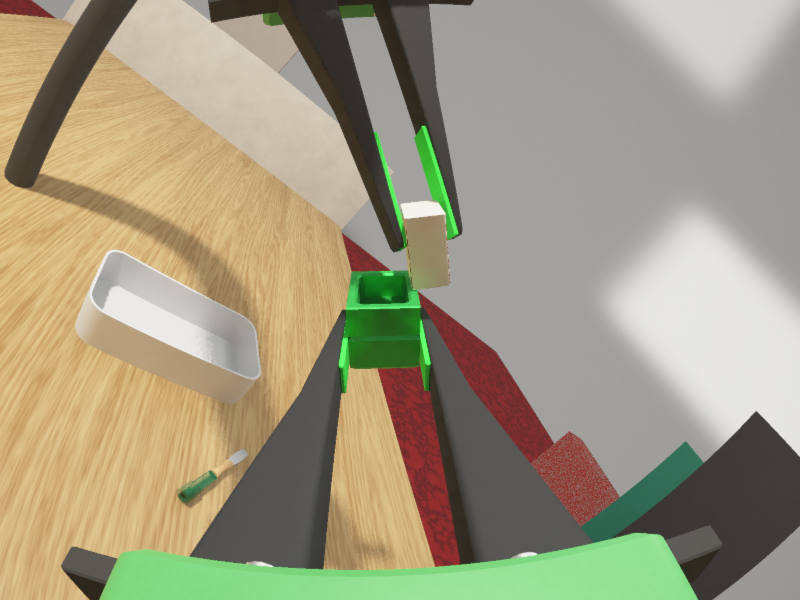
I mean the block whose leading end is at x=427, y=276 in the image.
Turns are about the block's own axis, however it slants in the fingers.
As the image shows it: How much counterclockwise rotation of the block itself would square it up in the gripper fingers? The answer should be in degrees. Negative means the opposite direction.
18
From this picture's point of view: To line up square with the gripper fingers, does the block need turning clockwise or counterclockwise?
Counterclockwise
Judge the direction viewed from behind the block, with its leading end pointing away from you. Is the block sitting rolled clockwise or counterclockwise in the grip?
Clockwise
